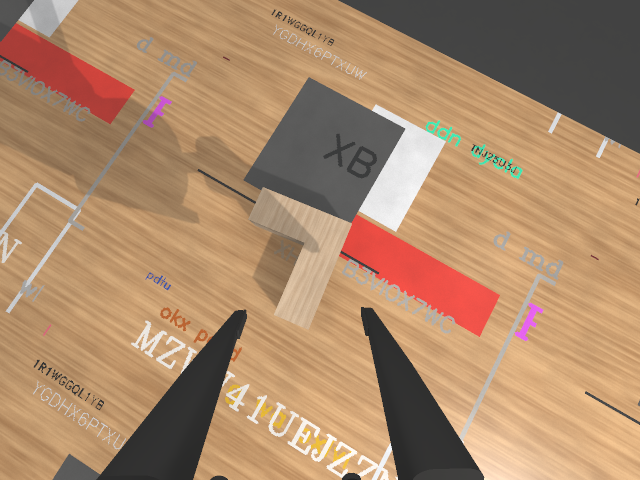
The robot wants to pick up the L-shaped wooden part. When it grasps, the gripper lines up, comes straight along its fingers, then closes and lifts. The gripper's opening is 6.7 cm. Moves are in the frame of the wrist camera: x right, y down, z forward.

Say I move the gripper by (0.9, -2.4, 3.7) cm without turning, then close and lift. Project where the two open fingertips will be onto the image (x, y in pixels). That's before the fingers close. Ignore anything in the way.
(272, 267) and (366, 265)

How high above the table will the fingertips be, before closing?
3.5 cm

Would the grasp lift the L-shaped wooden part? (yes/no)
no
